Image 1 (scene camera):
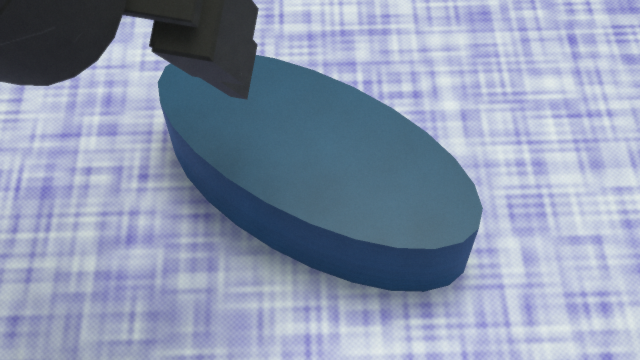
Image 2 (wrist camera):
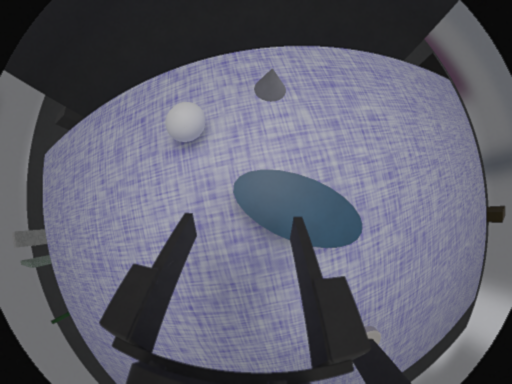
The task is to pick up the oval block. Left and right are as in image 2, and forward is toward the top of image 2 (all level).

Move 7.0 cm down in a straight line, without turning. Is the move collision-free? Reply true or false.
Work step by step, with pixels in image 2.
Path of the gripper's tip: (242, 226) to (247, 219)
Height above the table: 9.9 cm to 3.0 cm
After 5.2 cm, a finger hits the oval block at (281, 228).
Answer: false
